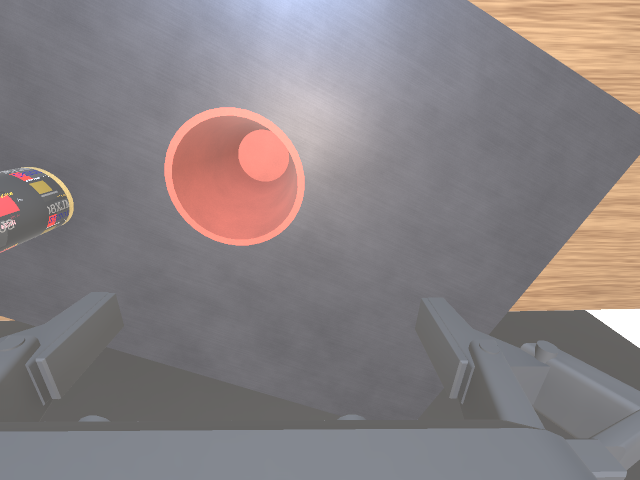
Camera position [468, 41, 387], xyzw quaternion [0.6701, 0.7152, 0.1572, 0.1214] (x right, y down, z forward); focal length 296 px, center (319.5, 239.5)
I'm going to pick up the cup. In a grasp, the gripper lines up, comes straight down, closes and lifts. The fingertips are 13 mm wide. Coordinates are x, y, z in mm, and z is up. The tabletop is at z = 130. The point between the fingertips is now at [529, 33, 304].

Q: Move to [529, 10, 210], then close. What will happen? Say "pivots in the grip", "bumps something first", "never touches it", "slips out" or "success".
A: slips out

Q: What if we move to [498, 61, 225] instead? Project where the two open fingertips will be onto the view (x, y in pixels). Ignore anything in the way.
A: [251, 175] and [430, 182]

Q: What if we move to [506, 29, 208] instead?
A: [201, 179] and [364, 184]

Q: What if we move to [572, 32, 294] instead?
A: [151, 382] and [386, 382]

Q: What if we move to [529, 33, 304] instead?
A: [121, 310] and [417, 314]
